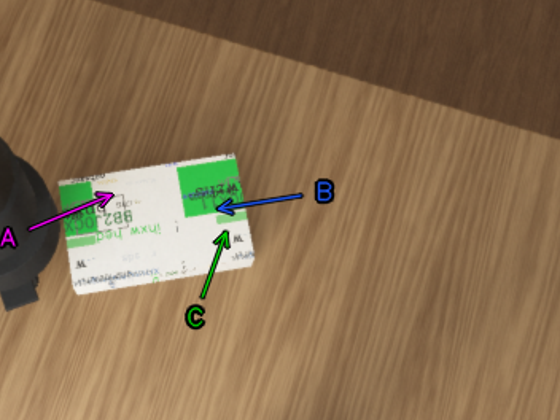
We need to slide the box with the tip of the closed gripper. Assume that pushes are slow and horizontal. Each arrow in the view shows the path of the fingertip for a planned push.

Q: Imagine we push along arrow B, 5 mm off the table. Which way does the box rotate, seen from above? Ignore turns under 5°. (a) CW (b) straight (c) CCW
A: b
